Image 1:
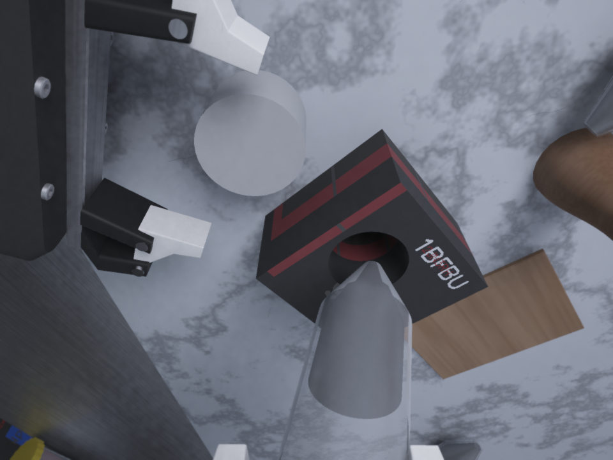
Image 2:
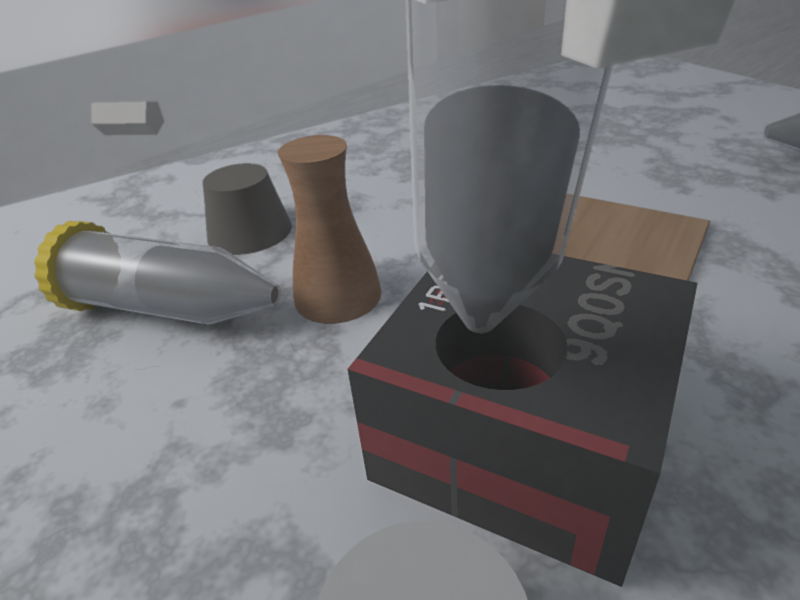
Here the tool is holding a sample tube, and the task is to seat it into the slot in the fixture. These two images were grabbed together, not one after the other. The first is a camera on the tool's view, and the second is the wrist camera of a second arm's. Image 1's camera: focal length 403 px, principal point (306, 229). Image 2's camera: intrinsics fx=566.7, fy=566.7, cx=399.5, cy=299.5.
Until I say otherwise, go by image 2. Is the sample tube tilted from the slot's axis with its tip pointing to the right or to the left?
Left
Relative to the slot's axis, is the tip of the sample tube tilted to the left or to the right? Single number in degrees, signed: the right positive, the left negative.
-3
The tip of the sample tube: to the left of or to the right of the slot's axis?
Left
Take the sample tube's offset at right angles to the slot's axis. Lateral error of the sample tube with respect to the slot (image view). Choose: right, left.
Left
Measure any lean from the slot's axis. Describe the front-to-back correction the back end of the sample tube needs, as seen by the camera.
Leaning away from the camera
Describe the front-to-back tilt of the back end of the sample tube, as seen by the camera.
Leaning toward the camera
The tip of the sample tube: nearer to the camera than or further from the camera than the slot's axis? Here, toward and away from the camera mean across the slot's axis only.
Nearer
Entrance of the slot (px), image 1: (368, 263)
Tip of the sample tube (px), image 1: (372, 268)
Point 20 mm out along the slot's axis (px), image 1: (374, 302)
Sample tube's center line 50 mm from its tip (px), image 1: (353, 389)
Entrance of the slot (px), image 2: (500, 342)
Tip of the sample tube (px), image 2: (480, 320)
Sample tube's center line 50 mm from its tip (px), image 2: (500, 127)
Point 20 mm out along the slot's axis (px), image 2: (503, 273)
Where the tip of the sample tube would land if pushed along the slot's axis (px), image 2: (479, 350)
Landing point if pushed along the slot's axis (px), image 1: (369, 252)
